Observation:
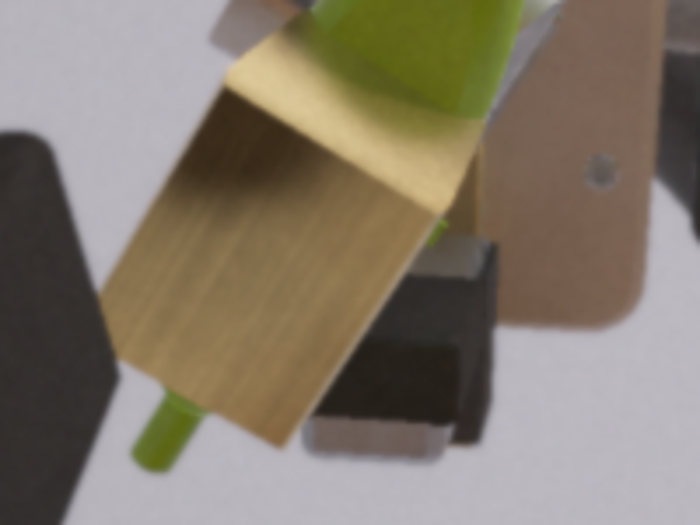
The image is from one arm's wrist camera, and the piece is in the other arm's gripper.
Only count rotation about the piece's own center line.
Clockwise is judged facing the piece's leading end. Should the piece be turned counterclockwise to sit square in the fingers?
yes

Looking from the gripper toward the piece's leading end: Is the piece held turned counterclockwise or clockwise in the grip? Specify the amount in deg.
counterclockwise, 30 deg

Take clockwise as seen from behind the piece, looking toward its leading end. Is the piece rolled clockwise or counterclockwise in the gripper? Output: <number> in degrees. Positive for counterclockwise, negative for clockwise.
30

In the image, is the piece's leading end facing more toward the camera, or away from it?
toward
